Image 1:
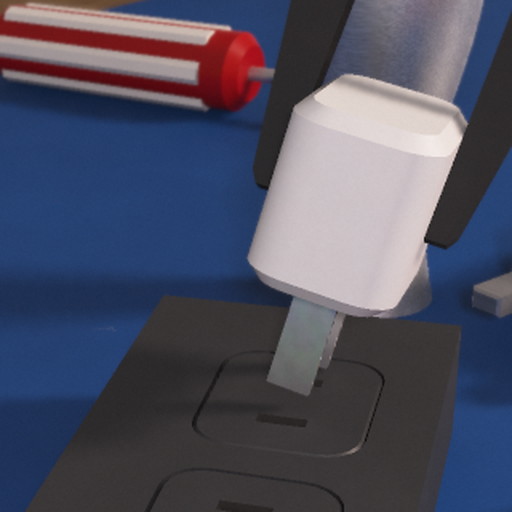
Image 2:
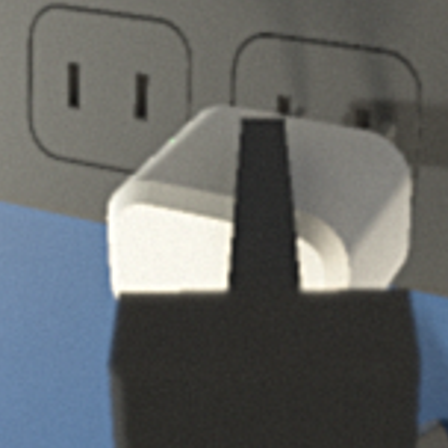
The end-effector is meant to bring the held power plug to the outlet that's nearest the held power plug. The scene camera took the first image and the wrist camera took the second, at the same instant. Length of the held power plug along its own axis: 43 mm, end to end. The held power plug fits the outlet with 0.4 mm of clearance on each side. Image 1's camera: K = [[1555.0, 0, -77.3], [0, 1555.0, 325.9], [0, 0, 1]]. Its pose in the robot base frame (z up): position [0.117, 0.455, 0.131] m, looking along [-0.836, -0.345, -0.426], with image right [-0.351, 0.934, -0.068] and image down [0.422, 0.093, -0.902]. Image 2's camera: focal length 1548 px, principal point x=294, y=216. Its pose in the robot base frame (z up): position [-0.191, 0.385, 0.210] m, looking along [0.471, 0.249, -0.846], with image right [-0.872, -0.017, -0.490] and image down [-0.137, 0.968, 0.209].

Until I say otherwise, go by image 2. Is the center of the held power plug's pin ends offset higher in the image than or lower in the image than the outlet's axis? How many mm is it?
2.2 mm lower
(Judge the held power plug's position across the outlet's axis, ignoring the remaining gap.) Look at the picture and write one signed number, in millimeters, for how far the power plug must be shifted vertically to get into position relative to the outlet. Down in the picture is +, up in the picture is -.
-2.2 mm
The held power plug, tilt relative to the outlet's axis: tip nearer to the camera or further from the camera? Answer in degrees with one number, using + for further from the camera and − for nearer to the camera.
0.4
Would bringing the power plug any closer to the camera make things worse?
Yes
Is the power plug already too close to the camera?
Yes
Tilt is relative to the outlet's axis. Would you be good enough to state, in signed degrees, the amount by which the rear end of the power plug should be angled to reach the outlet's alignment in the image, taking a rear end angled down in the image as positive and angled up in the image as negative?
-15.4°
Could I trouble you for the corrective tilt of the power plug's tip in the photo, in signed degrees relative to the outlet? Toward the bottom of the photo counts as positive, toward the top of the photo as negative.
+15.4°
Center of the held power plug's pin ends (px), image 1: x=297, y=375
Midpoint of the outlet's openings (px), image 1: x=289, y=400
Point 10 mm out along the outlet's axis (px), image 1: x=292, y=339
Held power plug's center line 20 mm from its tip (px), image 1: x=338, y=253
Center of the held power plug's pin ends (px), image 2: x=346, y=134
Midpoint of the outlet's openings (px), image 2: x=321, y=126
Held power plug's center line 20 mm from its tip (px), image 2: x=292, y=198
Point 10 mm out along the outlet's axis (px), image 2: x=286, y=138
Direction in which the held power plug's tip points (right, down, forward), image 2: [0.38, -0.45, 0.81]
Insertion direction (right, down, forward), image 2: [0.49, -0.21, 0.85]
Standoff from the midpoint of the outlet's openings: 1.7 mm
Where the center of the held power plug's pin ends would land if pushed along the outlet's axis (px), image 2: x=352, y=132
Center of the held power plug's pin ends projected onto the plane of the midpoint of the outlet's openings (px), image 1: x=296, y=385
